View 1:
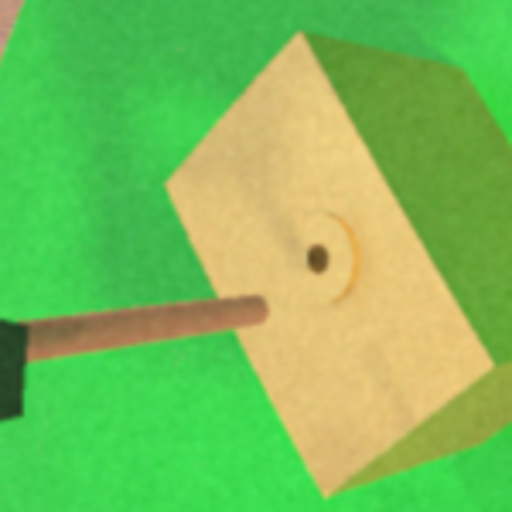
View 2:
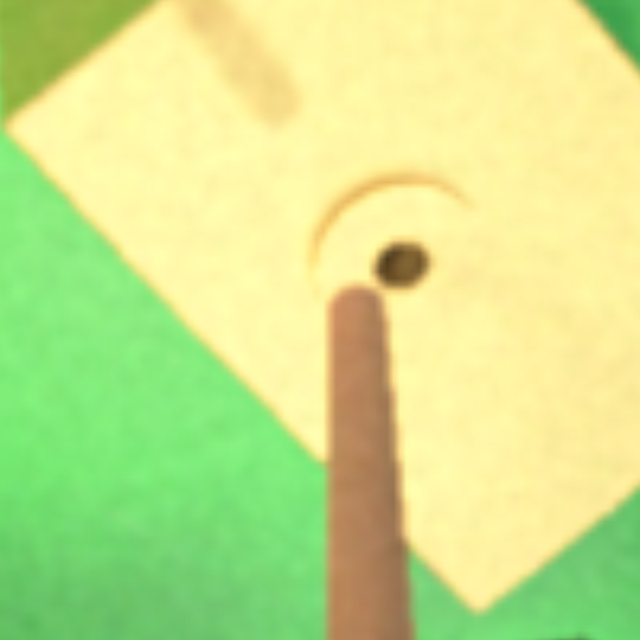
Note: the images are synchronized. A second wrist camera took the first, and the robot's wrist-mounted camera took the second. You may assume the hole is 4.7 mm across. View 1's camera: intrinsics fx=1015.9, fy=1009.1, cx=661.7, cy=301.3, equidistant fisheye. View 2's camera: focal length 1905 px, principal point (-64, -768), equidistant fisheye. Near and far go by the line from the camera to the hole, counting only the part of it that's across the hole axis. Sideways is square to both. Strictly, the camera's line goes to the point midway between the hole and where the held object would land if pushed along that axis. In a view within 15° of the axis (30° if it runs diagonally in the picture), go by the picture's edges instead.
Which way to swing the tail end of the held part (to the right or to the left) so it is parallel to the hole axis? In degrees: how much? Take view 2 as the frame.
Right, 9°
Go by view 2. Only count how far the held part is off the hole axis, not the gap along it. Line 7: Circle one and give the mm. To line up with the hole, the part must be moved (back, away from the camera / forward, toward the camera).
Back, away from the camera, 8.6 mm
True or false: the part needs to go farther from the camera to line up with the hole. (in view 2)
True
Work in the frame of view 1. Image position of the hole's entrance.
(318, 258)
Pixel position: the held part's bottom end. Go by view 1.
(257, 309)
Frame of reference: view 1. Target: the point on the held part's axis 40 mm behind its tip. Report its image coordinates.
(35, 340)
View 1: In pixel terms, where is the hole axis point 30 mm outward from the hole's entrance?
(167, 266)
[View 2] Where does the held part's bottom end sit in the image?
(356, 309)
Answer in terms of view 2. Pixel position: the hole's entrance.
(401, 265)
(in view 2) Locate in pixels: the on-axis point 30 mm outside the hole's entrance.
(503, 421)
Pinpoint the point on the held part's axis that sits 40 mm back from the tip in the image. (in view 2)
(370, 620)
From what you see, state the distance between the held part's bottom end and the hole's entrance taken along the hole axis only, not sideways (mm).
21.0 mm
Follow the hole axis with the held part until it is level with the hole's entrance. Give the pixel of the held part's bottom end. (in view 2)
(302, 210)
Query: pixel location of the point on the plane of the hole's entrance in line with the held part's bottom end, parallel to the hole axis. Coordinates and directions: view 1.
(356, 299)
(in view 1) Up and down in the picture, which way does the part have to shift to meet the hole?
Up
